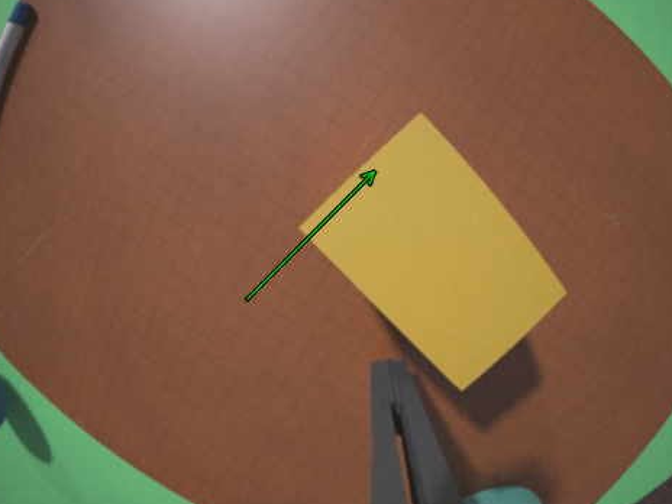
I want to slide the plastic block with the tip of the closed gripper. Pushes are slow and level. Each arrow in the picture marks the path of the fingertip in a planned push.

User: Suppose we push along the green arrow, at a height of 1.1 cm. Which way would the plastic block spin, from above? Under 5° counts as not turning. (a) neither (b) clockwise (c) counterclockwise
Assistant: b
